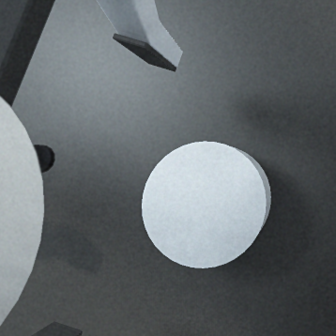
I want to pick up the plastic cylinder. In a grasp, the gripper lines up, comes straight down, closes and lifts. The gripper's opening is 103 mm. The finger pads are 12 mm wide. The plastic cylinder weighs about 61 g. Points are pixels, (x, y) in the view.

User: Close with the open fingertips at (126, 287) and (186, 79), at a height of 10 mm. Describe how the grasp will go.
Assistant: A finger catches its edge, and pushes it aside.
